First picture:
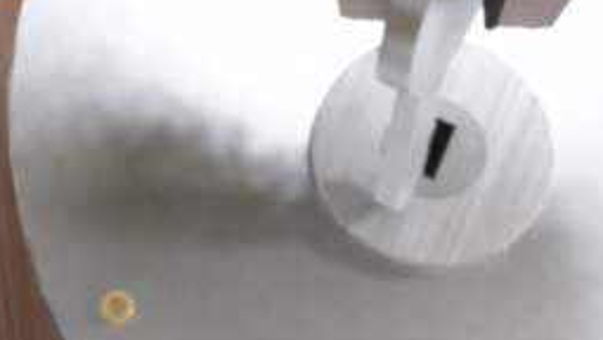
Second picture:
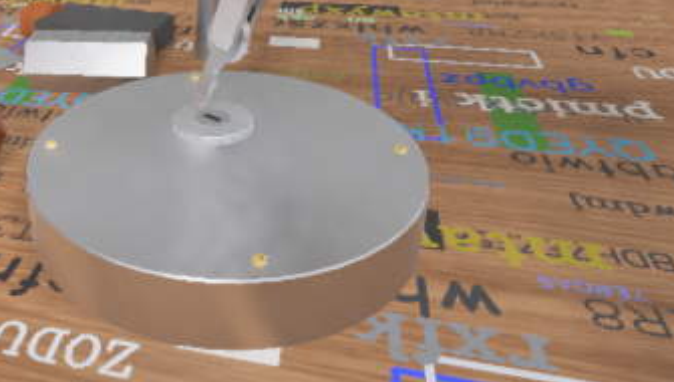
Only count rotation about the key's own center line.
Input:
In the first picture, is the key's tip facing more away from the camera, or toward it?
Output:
Away
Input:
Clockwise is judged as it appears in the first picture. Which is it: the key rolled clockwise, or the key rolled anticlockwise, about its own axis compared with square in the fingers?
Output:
Clockwise
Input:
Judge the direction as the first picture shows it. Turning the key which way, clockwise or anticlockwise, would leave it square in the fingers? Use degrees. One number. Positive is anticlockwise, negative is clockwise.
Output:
+29
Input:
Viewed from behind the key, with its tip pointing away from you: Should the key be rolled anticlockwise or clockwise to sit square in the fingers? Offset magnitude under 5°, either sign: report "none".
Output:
Anticlockwise
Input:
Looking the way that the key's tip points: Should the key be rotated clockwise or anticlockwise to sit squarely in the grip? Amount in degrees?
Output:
Anticlockwise, 29°
